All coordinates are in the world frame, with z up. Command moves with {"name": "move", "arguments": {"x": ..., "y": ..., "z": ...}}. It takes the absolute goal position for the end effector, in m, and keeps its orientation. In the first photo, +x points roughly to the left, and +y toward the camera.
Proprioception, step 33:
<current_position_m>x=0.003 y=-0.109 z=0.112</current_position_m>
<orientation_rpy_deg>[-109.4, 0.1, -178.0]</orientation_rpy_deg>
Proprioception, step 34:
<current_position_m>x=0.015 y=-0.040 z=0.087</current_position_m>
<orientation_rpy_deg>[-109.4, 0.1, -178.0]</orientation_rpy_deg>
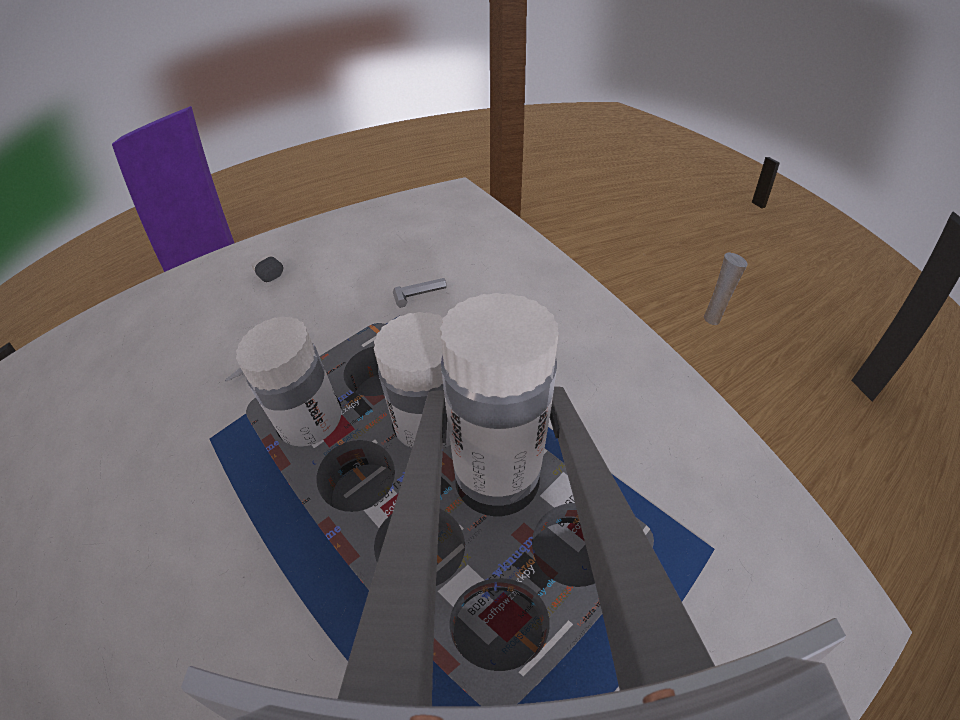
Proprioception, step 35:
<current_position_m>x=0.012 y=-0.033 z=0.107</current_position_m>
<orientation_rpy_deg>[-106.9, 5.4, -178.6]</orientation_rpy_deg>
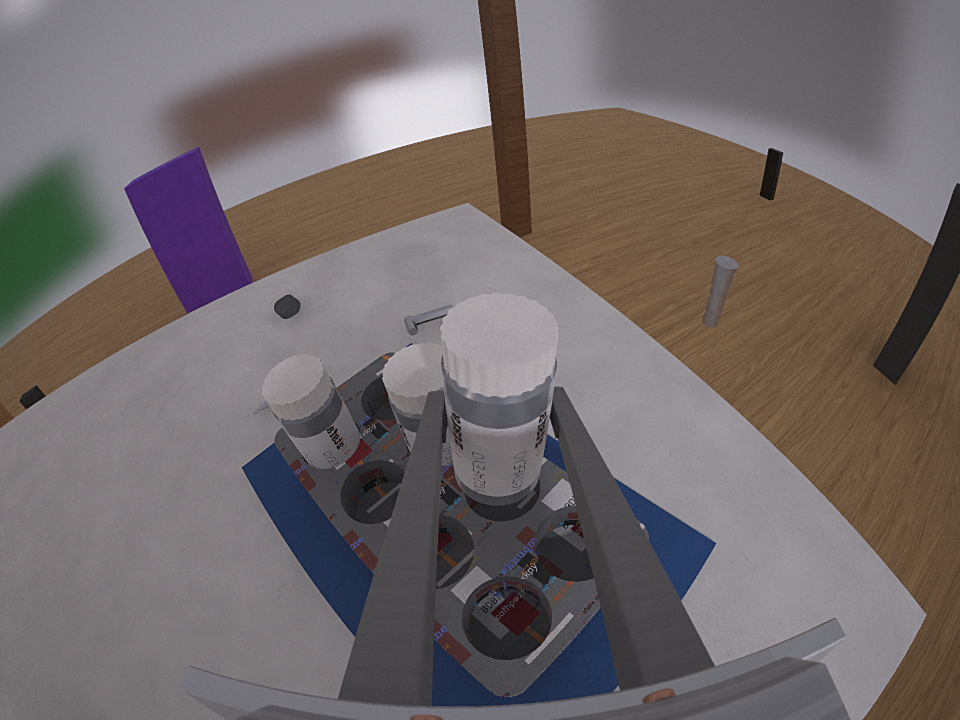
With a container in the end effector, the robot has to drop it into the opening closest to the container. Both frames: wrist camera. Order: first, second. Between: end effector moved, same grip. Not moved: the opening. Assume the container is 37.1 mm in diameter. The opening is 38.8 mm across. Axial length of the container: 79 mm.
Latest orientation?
[-106.9, 5.4, -178.6]
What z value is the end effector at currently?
0.107
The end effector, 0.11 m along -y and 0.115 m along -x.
{"name": "move", "arguments": {"x": -0.103, "y": -0.143, "z": 0.107}}
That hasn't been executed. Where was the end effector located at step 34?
x=0.015 y=-0.040 z=0.087
